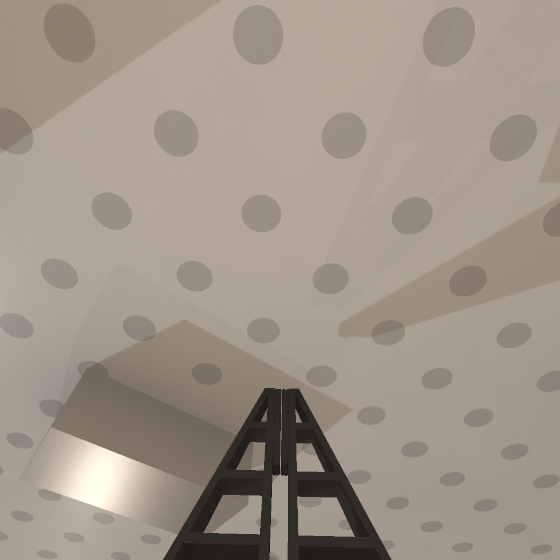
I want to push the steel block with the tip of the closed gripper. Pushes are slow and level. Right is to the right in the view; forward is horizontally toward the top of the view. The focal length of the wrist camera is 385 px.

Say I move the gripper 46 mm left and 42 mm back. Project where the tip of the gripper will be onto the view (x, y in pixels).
(159, 469)

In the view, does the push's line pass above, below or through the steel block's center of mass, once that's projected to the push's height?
Below it

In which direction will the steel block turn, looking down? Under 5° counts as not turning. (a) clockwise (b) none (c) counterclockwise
a
